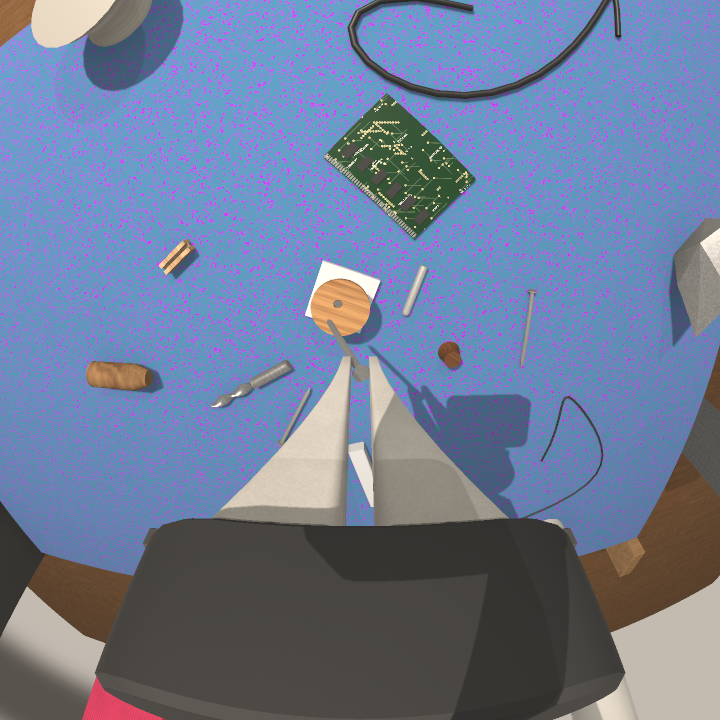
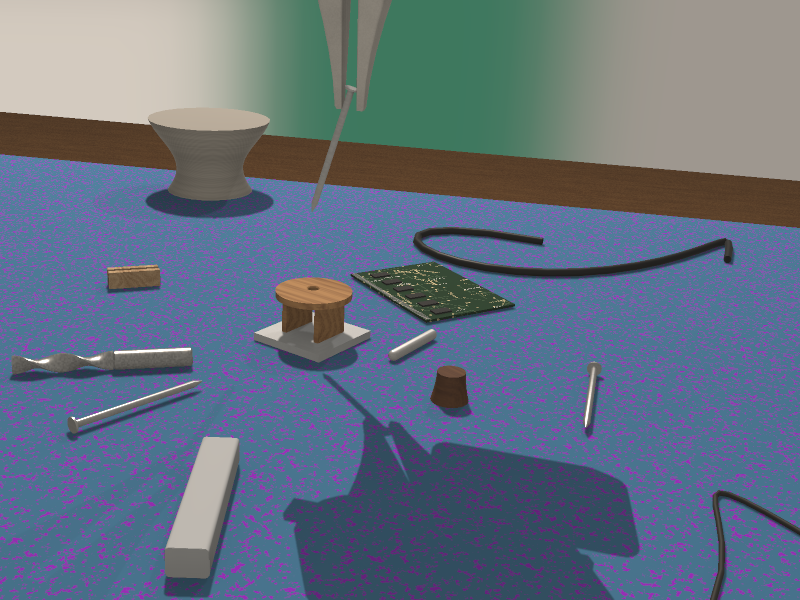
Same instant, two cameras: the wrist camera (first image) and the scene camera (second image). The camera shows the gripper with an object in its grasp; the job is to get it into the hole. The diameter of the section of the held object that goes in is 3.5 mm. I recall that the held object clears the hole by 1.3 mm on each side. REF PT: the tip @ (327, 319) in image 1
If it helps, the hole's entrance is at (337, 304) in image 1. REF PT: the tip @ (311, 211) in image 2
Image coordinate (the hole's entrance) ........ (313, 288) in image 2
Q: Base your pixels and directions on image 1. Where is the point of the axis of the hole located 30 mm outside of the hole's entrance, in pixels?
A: (335, 320)
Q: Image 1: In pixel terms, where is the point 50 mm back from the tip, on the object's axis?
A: (349, 354)
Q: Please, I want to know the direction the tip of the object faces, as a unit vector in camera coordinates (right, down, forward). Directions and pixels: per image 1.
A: [-0.28, -0.42, 0.86]
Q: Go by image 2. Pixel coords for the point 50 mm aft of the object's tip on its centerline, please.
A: (339, 125)
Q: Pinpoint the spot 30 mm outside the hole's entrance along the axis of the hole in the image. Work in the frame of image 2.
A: (314, 235)
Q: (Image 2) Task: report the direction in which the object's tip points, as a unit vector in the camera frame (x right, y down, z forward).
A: [-0.32, 0.86, 0.38]
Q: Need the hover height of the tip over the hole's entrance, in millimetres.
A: 41.5 mm
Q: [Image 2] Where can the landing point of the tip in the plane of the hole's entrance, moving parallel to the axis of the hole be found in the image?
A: (309, 284)
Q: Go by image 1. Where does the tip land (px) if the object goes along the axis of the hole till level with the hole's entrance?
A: (332, 298)
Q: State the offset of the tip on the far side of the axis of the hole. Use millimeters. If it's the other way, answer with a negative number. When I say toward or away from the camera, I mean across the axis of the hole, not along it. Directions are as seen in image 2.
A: 5.6
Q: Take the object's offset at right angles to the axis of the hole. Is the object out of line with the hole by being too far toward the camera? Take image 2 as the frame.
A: No
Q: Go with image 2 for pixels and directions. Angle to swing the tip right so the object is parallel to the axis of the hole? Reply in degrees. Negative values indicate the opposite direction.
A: 16
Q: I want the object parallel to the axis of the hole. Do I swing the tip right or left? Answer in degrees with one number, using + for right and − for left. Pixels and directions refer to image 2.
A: 16
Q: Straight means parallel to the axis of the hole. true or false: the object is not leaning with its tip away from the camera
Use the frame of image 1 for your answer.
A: false
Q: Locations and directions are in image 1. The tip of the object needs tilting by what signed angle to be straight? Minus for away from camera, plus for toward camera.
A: +4°
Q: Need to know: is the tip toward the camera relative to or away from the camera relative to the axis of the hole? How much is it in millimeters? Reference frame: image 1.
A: Toward, 3.8 mm
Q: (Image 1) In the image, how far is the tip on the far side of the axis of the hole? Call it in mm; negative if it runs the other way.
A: -3.8
